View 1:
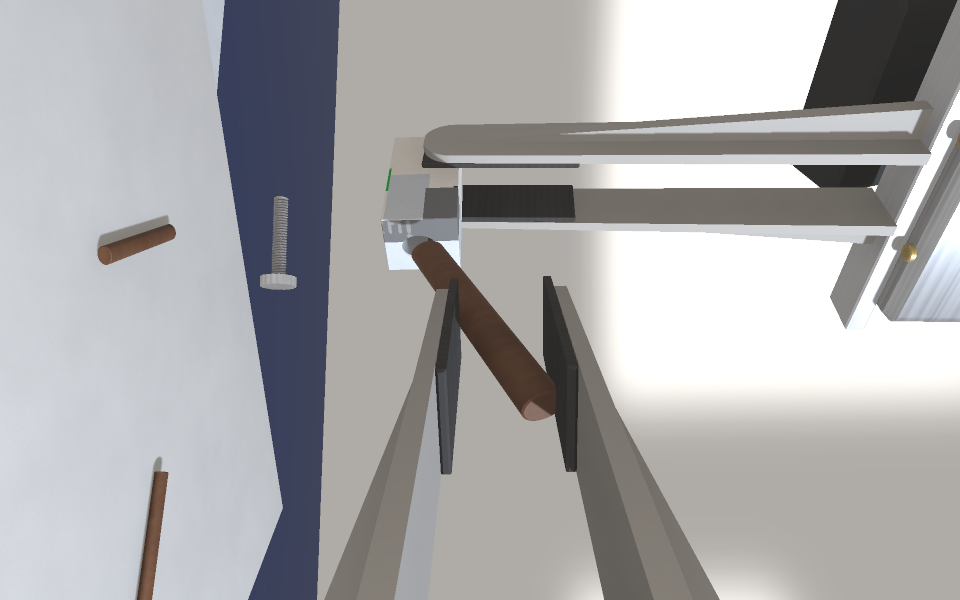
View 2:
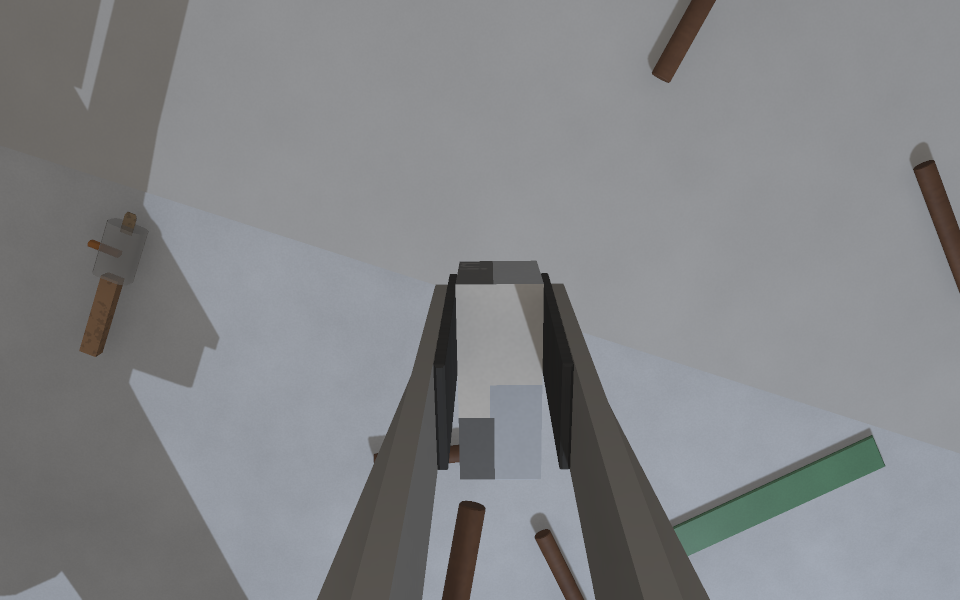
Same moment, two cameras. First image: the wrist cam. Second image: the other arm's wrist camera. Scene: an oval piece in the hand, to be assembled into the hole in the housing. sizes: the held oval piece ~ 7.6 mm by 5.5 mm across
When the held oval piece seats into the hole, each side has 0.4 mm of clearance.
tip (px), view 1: [427, 251]
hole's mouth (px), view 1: [419, 246]
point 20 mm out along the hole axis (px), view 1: [413, 303]
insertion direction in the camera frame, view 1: [0.00, -0.68, 0.74]
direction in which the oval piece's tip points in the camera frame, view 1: [-0.37, -0.47, 0.80]
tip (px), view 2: [472, 504]
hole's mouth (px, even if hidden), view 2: [502, 454]
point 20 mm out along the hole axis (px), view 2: [502, 538]
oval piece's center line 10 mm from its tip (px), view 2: [463, 554]
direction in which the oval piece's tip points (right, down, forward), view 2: [0.18, -0.98, 0.10]
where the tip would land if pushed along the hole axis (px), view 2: [471, 462]
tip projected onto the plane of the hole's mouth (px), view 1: [429, 226]
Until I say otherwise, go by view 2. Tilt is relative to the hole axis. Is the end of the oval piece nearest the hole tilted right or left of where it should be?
right
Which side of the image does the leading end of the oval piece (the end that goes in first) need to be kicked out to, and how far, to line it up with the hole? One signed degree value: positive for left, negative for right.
11°
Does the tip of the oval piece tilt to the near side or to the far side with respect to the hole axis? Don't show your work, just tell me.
far side
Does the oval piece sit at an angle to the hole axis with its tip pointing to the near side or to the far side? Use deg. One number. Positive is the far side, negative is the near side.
+22
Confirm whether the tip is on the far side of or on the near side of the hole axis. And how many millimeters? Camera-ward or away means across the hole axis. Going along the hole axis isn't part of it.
near side, 2.9 mm
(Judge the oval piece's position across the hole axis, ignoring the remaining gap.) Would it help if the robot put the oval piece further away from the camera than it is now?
Yes
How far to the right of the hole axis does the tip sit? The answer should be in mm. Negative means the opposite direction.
-6.1
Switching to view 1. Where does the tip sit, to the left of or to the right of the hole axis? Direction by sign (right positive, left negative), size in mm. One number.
+2.0
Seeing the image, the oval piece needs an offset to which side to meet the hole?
The left
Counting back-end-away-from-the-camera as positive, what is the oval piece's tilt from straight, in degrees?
-15 degrees
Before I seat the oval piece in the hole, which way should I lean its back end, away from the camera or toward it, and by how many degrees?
Away from the camera, by 15 degrees.
